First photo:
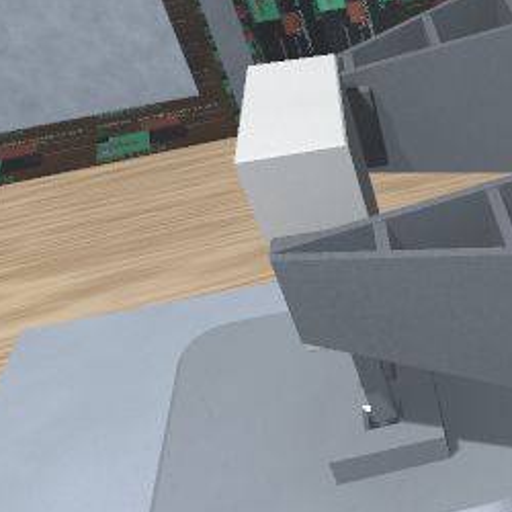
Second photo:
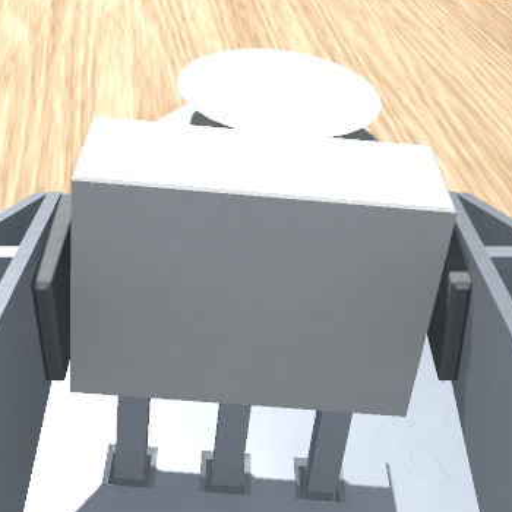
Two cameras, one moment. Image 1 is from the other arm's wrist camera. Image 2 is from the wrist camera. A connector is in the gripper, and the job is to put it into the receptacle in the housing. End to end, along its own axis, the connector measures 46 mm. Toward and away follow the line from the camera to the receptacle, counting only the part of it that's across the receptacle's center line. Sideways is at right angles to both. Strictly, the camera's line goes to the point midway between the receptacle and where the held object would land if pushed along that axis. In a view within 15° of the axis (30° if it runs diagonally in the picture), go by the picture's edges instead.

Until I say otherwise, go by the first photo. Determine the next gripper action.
It's lined up and straight, so guide it straight in.
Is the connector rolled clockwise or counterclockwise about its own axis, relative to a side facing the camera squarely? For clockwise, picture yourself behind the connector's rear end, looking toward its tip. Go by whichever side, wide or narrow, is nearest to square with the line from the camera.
Clockwise
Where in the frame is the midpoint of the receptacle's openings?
(377, 372)
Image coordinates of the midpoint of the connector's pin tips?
(379, 370)
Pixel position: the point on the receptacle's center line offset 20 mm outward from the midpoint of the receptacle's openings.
(344, 271)
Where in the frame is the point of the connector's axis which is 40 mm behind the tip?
(305, 142)
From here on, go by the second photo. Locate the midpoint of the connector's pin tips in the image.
(226, 473)
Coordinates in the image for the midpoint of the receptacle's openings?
(225, 472)
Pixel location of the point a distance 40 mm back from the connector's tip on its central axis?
(259, 207)
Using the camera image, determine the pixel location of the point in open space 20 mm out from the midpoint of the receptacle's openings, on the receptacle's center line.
(241, 351)
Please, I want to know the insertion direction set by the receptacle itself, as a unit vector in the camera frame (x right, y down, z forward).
[-0.10, 0.88, 0.46]
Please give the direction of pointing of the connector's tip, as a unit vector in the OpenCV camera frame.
[-0.10, 0.88, 0.46]
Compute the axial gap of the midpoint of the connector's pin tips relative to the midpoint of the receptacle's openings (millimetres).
0.2 mm
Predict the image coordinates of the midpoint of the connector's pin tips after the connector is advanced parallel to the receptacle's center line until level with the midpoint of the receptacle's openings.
(226, 474)
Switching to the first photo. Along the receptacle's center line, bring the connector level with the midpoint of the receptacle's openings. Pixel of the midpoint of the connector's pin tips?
(379, 371)
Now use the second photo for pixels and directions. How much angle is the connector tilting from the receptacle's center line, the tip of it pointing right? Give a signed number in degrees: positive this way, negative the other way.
0
